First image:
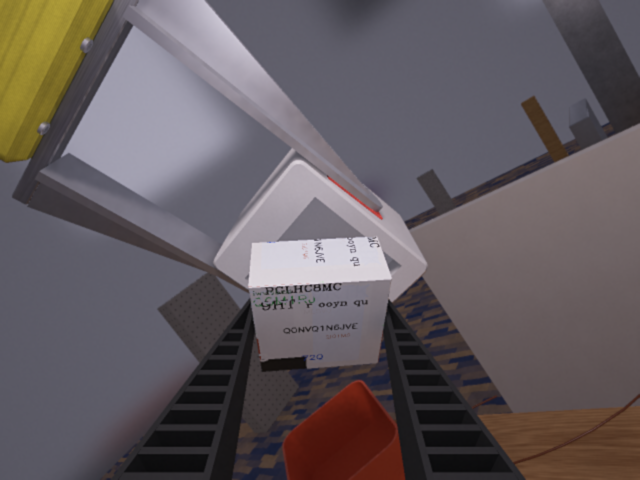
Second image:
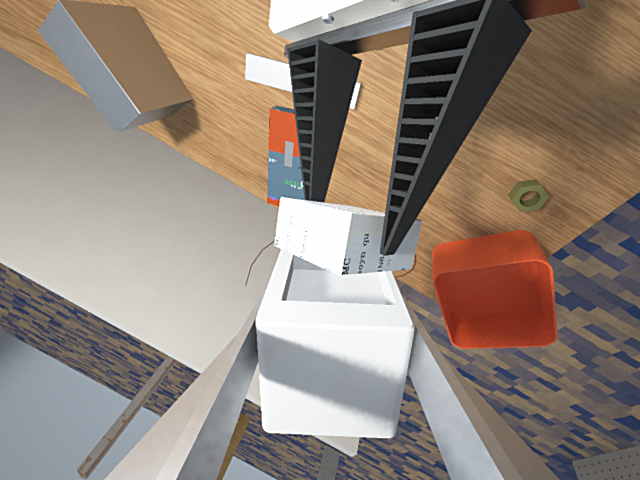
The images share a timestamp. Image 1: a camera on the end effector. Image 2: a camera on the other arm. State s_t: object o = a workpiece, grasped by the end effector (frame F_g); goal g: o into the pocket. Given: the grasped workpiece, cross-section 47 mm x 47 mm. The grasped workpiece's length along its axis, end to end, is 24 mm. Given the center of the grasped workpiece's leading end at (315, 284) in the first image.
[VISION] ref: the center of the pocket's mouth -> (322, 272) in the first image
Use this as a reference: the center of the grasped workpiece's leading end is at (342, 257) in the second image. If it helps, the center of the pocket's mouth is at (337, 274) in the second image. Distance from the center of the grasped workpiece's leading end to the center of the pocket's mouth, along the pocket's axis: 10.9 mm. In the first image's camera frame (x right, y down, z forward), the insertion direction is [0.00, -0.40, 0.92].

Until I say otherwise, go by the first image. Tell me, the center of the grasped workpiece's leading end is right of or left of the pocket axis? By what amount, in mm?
Left, 3.0 mm
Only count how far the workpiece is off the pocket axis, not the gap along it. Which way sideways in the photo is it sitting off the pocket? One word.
left
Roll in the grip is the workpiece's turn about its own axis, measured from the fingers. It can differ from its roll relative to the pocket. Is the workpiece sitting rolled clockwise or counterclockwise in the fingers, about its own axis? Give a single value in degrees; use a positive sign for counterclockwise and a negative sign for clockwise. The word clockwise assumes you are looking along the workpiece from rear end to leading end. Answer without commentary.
0
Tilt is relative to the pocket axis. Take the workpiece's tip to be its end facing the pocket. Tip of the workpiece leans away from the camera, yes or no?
No
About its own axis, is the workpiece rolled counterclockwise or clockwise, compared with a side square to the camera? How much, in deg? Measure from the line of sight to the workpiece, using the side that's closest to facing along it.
Clockwise, 5°
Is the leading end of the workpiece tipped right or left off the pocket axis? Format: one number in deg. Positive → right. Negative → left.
-5
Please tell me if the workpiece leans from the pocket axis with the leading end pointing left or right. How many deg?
Left, 5°
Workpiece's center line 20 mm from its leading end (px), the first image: (319, 322)
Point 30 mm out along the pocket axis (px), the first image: (323, 311)
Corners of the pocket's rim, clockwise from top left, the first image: (315, 196), (402, 265), (329, 336), (244, 278)
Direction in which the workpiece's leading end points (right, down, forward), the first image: [-0.09, -0.60, 0.79]
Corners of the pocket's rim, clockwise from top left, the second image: (293, 252), (378, 255), (396, 305), (280, 300)
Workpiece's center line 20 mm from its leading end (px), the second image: (349, 216)
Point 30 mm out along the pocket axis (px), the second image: (340, 217)
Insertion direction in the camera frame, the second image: [-0.03, 0.93, 0.38]
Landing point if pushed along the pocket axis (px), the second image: (340, 277)
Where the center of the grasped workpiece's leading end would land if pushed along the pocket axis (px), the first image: (315, 271)
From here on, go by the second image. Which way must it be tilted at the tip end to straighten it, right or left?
right
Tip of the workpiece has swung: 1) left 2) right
1
